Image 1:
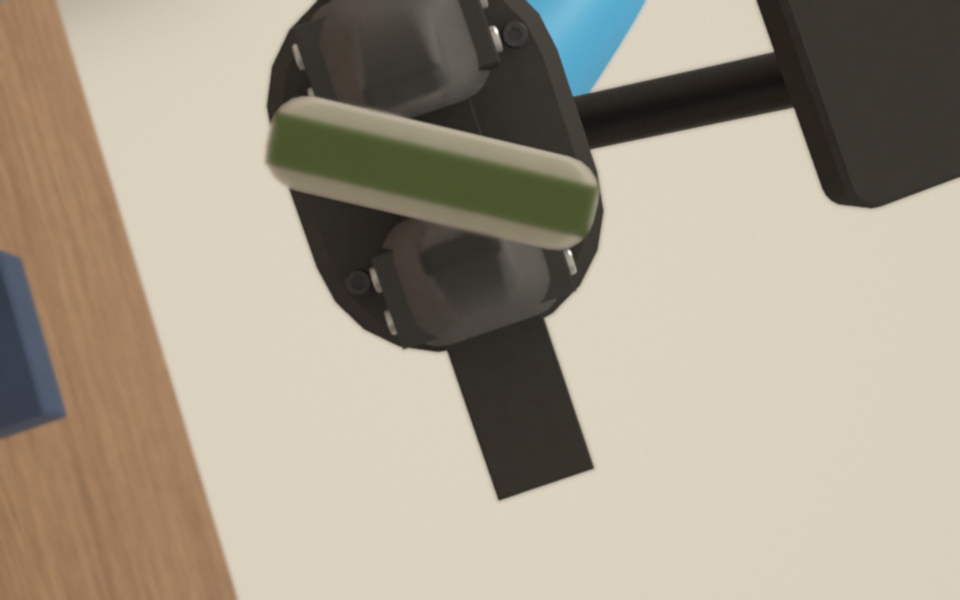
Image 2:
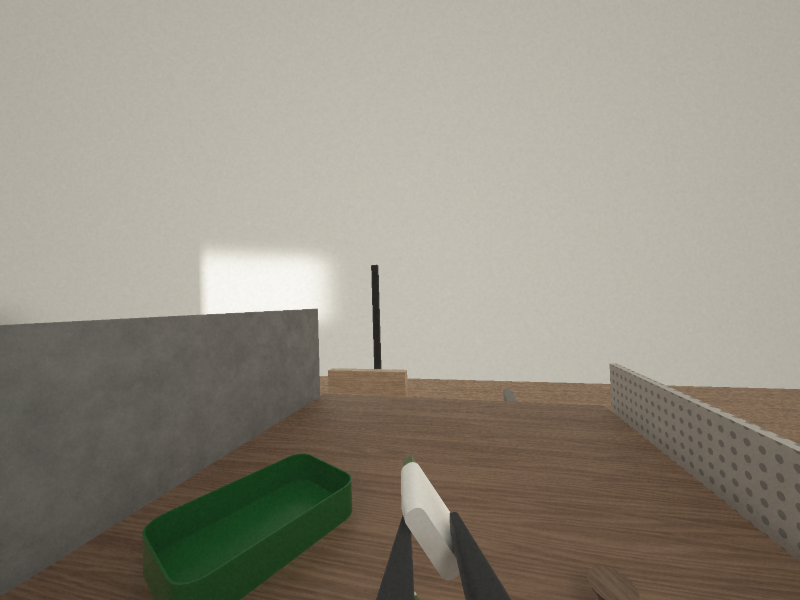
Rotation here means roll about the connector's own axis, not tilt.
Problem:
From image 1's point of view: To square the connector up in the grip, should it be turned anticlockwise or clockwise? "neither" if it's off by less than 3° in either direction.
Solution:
anticlockwise

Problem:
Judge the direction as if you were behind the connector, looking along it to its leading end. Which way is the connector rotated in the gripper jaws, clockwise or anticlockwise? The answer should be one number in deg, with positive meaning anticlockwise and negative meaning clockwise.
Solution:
+32

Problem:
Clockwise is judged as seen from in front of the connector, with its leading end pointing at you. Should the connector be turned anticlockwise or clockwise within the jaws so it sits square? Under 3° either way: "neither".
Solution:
anticlockwise
